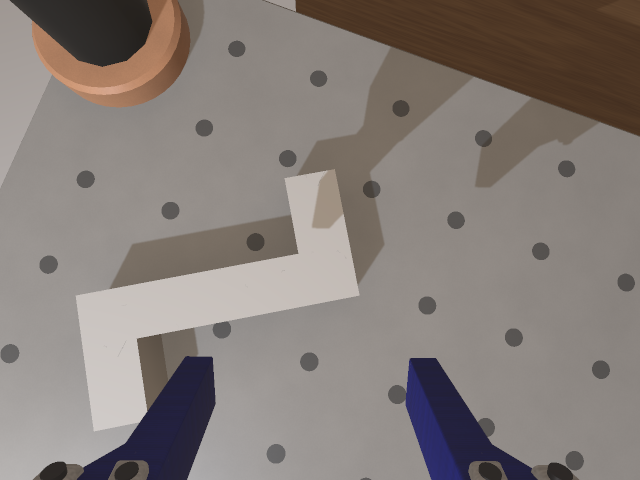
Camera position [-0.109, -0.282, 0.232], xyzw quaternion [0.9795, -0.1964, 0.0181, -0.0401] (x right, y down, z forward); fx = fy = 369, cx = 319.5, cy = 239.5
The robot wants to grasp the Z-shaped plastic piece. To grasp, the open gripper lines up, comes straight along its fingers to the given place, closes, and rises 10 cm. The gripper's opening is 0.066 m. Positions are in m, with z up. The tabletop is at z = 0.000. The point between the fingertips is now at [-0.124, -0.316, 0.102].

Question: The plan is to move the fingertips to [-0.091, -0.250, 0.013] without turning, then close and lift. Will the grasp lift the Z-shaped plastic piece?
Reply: Yes

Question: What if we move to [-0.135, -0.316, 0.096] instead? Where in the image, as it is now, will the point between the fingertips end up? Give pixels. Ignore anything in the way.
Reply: [282, 389]

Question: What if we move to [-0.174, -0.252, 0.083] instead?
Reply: [134, 266]
